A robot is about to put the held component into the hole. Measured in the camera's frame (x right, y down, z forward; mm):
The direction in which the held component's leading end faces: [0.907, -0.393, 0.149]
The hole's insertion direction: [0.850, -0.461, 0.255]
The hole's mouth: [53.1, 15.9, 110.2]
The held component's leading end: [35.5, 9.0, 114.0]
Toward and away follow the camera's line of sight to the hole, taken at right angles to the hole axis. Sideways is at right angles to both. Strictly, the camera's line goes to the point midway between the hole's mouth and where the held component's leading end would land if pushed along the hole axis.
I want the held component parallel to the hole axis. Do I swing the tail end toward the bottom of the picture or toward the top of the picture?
Down

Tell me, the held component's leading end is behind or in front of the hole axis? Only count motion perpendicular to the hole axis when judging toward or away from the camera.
Behind

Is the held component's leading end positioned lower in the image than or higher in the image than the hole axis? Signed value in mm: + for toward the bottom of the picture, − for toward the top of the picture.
-15.9

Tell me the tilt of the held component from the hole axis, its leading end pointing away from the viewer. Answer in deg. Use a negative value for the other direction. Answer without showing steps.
-4.3
